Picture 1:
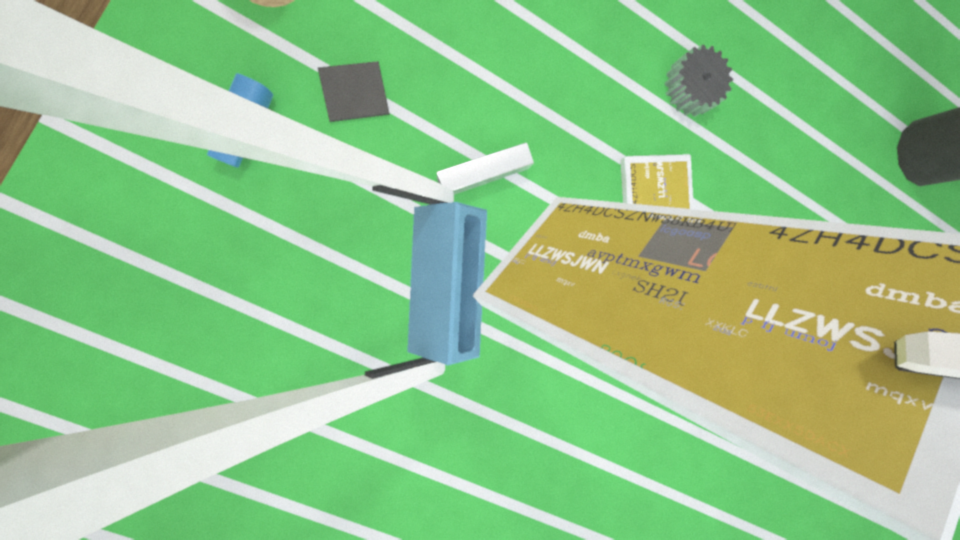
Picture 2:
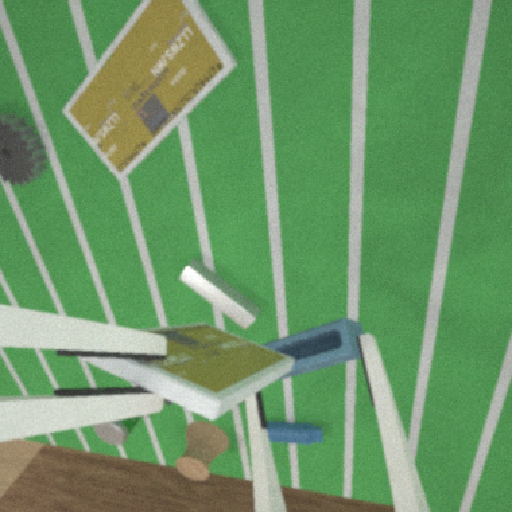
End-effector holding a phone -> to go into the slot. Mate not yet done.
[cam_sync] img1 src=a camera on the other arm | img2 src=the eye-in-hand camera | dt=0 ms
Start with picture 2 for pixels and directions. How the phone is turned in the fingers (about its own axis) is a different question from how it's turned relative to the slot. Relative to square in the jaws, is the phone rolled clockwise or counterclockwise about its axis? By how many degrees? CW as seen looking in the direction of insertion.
clockwise, 18.5°
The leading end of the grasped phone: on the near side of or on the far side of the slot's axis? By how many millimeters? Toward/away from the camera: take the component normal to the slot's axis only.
far side, 17.4 mm
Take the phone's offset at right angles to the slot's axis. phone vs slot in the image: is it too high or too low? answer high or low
high
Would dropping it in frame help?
Yes
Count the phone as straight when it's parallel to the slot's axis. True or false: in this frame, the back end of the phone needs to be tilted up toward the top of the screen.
True
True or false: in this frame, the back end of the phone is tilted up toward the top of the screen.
False
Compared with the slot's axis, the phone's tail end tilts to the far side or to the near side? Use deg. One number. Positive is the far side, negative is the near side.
-15.0
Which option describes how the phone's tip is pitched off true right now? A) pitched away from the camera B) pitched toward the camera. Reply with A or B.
A
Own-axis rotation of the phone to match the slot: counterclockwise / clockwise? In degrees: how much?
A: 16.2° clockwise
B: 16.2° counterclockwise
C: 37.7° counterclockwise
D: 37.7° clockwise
C
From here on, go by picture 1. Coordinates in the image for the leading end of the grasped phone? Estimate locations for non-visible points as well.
(519, 248)
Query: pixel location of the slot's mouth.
(470, 284)
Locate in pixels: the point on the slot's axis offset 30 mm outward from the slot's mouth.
(529, 290)
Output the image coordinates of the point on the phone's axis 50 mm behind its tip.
(633, 280)
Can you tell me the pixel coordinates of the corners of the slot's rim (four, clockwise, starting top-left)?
(465, 213), (481, 217), (474, 350), (458, 354)
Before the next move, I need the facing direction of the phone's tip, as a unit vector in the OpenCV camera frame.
[-0.59, -0.25, 0.77]
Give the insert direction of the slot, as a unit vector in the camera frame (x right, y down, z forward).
[-0.77, -0.06, 0.64]
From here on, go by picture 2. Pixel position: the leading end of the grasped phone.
(246, 345)
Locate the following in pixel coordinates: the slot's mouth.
(291, 352)
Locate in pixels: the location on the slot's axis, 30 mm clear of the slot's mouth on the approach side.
(264, 349)
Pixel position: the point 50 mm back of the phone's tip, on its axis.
(211, 355)
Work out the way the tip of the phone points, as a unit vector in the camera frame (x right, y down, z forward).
[0.35, -0.14, 0.93]
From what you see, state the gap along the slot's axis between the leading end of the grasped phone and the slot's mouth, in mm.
19.6 mm
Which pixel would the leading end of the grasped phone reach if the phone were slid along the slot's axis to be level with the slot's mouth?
(264, 347)
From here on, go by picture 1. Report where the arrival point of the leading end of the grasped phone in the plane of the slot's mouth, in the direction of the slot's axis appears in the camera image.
(483, 248)
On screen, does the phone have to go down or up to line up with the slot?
Down
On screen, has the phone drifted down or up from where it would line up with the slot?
Up
